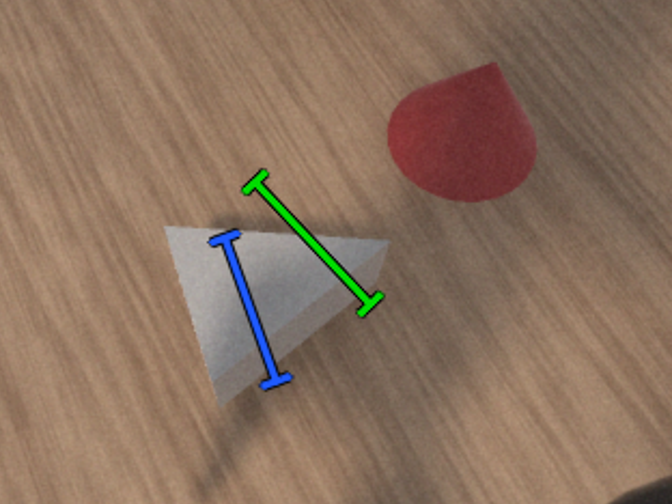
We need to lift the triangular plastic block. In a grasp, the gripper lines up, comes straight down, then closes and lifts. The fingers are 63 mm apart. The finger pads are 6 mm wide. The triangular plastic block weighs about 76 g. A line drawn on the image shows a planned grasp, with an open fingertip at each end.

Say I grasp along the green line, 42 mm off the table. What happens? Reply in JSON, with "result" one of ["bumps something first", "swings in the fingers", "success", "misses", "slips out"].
{"result": "misses"}
